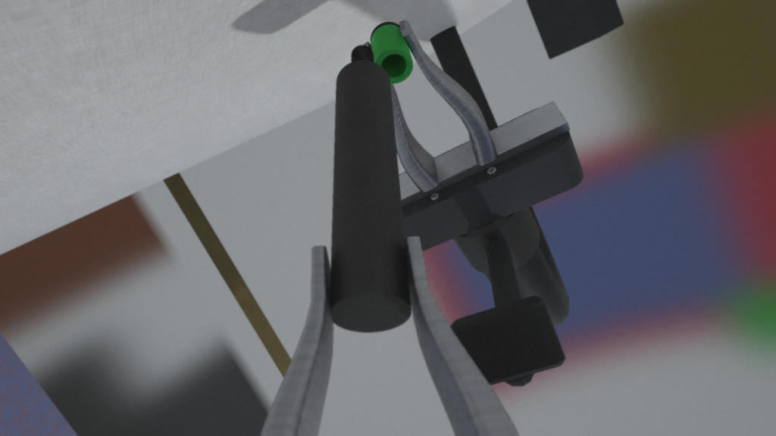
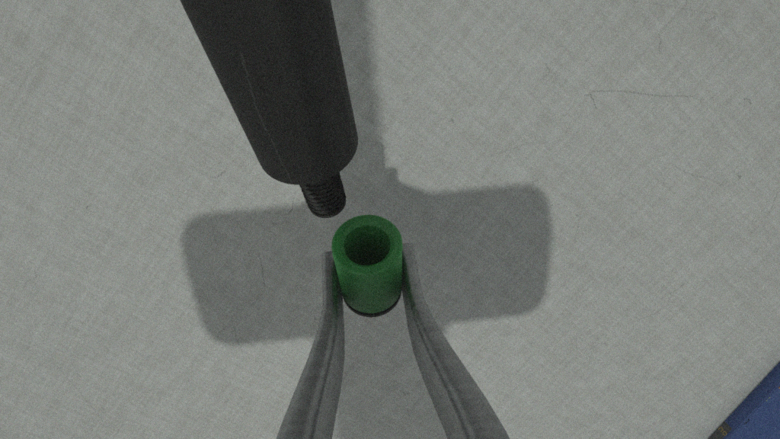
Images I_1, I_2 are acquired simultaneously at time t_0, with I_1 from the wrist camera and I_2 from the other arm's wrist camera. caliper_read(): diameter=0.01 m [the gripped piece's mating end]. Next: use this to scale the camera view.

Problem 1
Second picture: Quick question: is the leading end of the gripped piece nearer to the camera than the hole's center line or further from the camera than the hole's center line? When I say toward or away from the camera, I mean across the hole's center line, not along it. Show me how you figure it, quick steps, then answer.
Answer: The second picture: tip at (327, 202), hole at (366, 242)
The first picture: tip at (362, 54), hole at (394, 67)
Let g be the gap along the axis, d the offset away from the second picture's camera, and s the offset to the right in the second picture
s ≈ -8.0 mm
In the second picture it looks 11.2 mm out along the axis: 0.52 g + 0.85 d + 0.06 s = 11.2
In the first picture it looks -8.1 mm out along the axis: 0.51 g - 0.8 d - 0.31 s = -8.1
Solving: g = 0.4 mm, d = 13.5 mm
So: Further
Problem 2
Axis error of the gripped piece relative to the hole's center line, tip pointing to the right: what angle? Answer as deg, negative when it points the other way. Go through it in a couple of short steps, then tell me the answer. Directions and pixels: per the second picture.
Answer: Tip at (327, 202)
50 mm back along its center line: (268, 27)
If it were straight, that would be at (289, 23)
The difference has a component of 21.1 px to the left
At about 6.16 px/mm, that's 21.1 / 6.16 = 3.4 mm
Its tail end leans asin(3.4 / 50) = 4° that way, so its tip points to the right
So: 4
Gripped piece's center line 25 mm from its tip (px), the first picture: (363, 89)
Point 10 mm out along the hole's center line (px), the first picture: (396, 79)
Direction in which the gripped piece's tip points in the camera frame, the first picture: [-0.05, -0.78, 0.63]
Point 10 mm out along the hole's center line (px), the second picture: (364, 219)
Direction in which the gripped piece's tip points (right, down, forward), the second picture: [0.08, 0.53, 0.84]
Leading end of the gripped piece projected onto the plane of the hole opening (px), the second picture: (327, 204)
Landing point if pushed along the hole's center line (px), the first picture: (362, 54)
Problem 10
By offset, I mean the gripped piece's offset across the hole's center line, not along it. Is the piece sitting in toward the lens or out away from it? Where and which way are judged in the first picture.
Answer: in
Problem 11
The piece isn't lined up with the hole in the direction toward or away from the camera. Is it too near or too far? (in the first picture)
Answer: Too near
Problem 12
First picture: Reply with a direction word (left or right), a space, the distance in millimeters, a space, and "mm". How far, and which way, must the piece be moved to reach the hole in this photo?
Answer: right 12.8 mm
